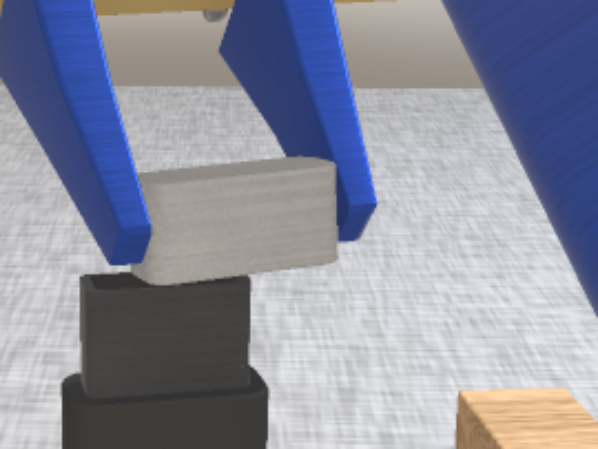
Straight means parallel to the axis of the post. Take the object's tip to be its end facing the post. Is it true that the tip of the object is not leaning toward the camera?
No
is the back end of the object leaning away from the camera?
yes
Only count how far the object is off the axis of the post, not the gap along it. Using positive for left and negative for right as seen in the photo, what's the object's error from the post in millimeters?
-12.1 mm
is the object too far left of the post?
no
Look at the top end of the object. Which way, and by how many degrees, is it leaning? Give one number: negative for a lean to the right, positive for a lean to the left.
+3.6°
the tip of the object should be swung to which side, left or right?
left
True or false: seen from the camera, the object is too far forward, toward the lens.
True
